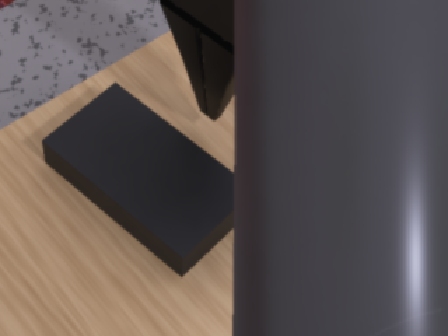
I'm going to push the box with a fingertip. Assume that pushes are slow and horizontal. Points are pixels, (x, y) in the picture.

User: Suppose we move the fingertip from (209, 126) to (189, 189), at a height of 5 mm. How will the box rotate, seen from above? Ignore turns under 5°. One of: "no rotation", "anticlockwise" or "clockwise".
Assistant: clockwise

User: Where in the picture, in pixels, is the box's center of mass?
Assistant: (147, 175)

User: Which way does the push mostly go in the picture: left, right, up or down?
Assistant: down
